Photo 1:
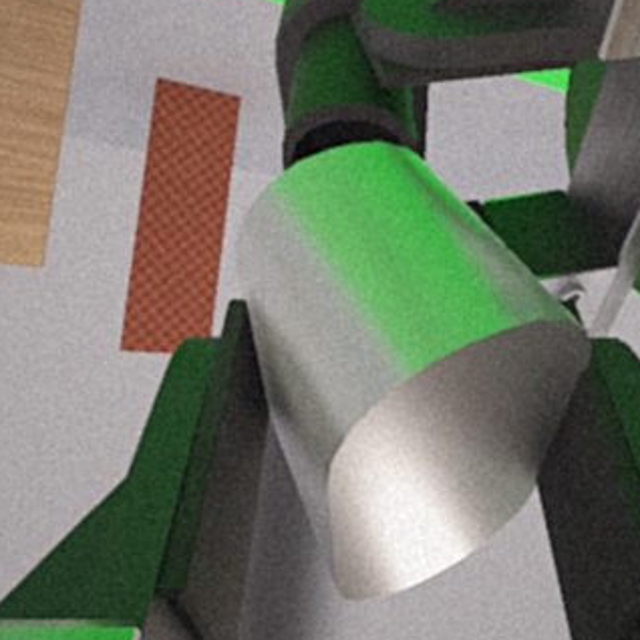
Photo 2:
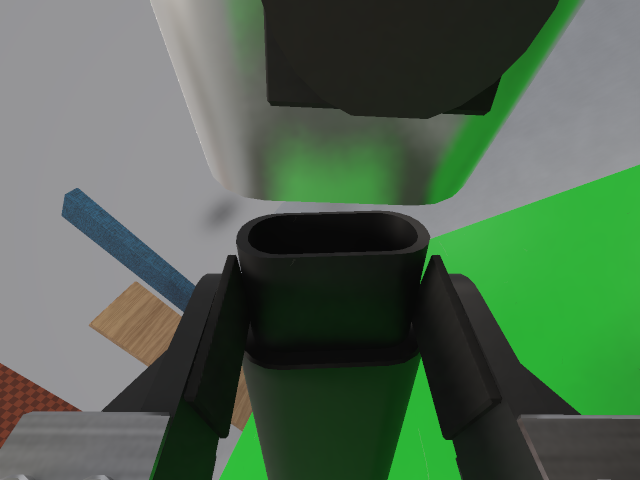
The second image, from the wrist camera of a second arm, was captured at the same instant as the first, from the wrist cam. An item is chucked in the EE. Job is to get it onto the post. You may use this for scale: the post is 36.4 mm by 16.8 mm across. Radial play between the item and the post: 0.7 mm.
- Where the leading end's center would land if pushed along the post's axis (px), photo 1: (346, 218)
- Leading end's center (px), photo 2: (337, 152)
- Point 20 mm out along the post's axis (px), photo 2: (334, 120)
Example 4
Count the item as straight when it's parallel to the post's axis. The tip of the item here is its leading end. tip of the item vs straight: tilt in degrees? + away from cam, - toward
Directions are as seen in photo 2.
+25°
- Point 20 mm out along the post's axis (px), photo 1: (351, 343)
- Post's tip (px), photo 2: (332, 231)
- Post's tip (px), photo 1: (353, 221)
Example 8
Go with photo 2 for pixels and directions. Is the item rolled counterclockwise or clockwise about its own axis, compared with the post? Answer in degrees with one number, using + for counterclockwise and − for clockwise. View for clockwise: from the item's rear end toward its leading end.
-3
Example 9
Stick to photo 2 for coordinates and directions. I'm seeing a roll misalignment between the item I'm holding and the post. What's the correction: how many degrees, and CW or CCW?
3° CCW
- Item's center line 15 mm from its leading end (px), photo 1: (403, 404)
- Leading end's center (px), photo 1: (343, 302)
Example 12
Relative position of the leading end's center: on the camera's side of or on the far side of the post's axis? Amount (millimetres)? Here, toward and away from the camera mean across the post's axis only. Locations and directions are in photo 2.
1.0 mm to the far side
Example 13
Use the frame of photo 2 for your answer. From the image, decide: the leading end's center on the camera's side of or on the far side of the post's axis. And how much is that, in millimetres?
1.0 mm to the far side
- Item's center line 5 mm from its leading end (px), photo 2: (341, 126)
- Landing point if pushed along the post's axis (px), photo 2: (335, 228)
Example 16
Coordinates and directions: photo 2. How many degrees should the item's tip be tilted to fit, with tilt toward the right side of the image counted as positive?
4°
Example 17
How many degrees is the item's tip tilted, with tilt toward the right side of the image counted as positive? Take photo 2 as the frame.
-4°
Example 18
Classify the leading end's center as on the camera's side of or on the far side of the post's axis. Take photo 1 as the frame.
Camera's side
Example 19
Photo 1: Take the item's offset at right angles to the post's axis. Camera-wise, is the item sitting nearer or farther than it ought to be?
nearer
